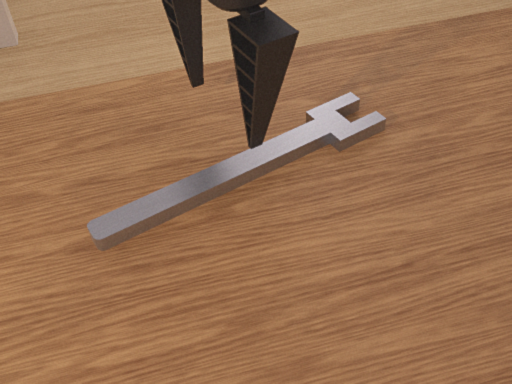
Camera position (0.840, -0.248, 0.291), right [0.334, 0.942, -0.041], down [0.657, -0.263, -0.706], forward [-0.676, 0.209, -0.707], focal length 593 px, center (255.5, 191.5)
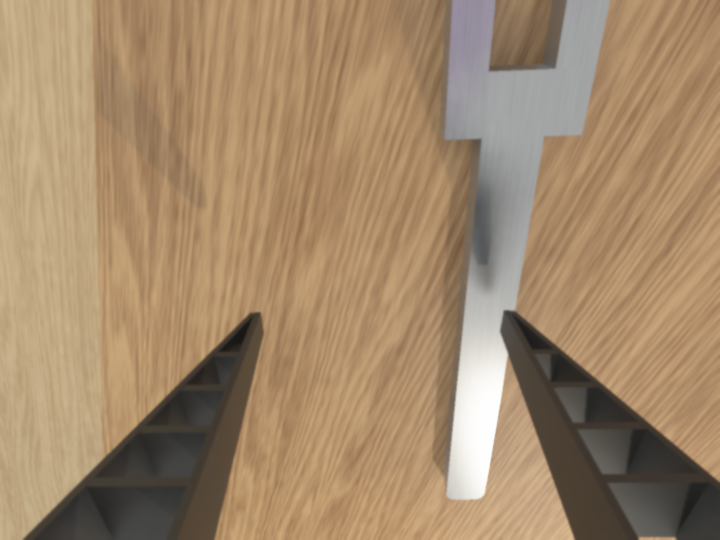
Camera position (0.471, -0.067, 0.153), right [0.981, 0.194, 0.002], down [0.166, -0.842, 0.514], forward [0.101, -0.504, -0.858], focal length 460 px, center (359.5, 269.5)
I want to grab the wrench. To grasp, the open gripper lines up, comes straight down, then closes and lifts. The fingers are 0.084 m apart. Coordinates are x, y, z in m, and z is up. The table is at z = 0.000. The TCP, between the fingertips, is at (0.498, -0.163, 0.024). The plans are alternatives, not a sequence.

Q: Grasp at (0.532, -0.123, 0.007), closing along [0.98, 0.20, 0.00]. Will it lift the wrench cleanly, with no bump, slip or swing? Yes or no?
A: Yes

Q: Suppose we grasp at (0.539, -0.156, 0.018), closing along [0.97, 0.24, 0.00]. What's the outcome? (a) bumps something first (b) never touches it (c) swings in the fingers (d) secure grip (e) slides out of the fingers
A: b

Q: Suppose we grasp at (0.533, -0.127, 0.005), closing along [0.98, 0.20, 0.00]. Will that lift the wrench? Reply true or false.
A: true

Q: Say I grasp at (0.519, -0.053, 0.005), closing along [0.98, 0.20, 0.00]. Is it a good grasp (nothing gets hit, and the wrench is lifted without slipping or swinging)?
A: No

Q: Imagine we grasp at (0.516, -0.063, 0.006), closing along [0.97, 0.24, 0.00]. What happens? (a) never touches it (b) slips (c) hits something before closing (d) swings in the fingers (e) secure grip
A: d

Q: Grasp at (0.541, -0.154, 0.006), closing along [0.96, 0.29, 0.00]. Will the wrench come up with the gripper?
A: Yes

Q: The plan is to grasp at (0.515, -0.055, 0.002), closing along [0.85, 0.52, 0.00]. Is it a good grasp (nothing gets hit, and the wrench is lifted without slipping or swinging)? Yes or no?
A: No

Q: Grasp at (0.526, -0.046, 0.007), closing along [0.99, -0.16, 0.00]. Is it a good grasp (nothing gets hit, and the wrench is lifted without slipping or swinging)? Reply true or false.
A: false

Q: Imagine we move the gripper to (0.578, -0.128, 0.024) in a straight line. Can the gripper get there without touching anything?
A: Yes.

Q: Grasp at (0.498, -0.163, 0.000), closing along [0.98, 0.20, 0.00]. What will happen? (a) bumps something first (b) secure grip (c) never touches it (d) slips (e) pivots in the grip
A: a

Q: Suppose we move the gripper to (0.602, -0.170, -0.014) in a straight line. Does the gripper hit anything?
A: Yes

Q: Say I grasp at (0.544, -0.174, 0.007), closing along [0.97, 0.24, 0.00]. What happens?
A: It's held firmly, and lifts cleanly.

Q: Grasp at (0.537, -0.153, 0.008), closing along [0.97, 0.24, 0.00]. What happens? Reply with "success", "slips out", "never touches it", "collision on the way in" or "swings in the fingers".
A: success

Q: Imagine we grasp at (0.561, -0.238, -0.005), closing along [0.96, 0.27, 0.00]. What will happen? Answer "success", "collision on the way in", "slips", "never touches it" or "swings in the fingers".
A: collision on the way in

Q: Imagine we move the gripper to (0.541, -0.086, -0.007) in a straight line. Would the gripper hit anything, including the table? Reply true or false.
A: true
